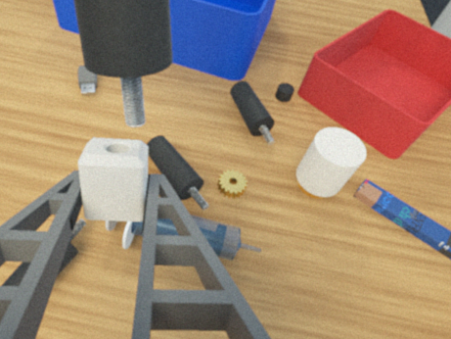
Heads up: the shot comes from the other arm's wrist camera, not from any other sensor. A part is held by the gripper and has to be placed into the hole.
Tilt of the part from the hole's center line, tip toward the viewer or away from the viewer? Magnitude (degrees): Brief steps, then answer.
If it were straight, the part would be seen about 67° from end-on
It's seen about 61° from end-on
Its back end leans 67 - 61 = 6° toward the viewer, so its tip points away from the viewer
Answer: 6° away
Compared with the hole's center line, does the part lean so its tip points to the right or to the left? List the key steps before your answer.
Tip at (135, 122)
30 mm back along its center line: (123, 10)
If it were straight, that would be at (135, 8)
The difference has a component of 11.7 px to the left
At about 4.21 px/mm, that's 11.7 / 4.21 = 2.8 mm
Its back end leans asin(2.8 / 30) = 5° that way, so its tip points to the right
Answer: Right
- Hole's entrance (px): (117, 147)
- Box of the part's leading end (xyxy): [125, 117, 145, 127]
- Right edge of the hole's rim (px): (129, 147)
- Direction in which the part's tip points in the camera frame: [-0.01, 0.76, 0.65]
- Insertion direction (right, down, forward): [-0.08, 0.84, 0.54]
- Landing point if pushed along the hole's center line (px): (135, 144)
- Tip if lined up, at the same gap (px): (117, 124)
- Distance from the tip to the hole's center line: 5.7 mm
